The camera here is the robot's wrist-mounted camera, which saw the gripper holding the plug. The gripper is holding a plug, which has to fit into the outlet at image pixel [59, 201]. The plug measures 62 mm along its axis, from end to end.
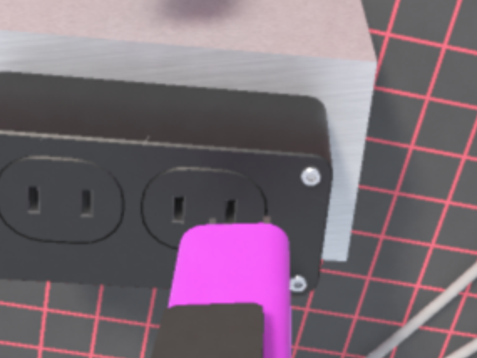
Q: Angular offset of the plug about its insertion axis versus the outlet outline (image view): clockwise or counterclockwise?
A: counterclockwise
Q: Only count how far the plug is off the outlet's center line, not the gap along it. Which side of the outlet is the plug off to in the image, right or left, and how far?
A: Right, 43 mm
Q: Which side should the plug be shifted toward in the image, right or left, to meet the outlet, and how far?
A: Left, 43 mm
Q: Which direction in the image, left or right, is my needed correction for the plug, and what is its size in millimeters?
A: Left, 43 mm
